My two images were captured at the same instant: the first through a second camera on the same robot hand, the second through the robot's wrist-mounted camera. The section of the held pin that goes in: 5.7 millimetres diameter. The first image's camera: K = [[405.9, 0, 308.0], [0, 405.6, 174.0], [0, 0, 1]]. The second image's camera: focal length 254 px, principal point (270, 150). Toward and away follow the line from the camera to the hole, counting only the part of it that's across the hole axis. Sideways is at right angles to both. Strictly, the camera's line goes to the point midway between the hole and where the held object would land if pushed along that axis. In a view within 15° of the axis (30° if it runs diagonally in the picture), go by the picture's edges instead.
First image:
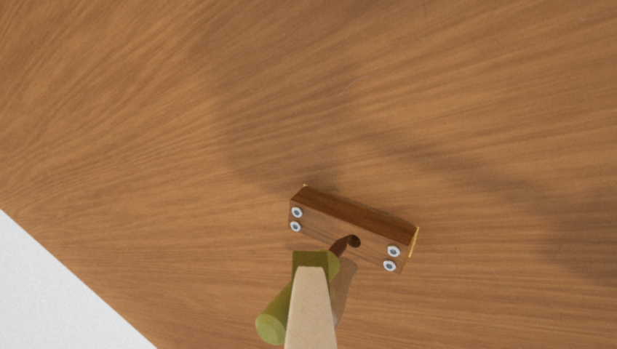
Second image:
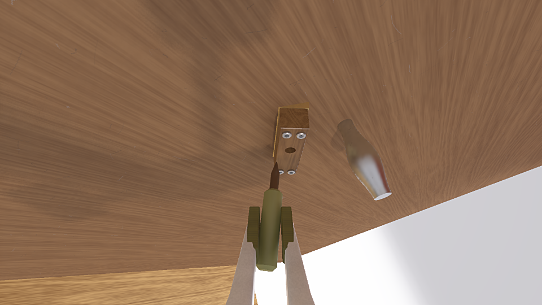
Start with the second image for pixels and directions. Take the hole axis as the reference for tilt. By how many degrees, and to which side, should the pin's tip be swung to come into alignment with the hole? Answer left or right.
5.7 degrees, left
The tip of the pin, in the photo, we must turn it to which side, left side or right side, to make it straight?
left
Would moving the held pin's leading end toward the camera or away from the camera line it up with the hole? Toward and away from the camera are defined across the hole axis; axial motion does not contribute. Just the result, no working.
Away
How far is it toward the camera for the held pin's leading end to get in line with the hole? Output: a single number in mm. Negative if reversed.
-0.8
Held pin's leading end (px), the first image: (348, 236)
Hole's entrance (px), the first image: (353, 241)
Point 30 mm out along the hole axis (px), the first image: (326, 280)
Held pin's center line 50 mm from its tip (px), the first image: (292, 302)
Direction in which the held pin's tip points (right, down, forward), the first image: [0.46, -0.34, 0.82]
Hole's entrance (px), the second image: (290, 150)
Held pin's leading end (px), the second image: (276, 162)
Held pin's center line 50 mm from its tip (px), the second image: (268, 239)
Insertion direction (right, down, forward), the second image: [0.00, -0.85, 0.53]
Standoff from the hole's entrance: 9.4 mm
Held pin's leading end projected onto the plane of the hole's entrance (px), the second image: (276, 150)
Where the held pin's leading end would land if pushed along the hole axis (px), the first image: (355, 225)
